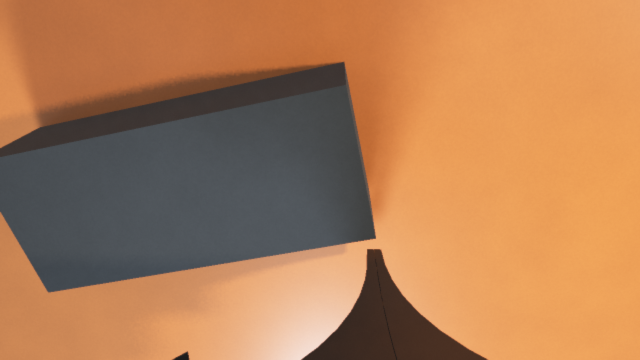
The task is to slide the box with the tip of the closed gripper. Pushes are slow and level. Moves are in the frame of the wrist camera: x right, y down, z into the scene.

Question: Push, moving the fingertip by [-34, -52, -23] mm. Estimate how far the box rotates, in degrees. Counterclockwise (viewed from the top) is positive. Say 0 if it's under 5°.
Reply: 43

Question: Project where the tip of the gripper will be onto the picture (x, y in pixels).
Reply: [263, 83]

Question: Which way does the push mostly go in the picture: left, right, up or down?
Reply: up

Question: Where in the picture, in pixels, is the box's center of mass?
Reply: [194, 178]
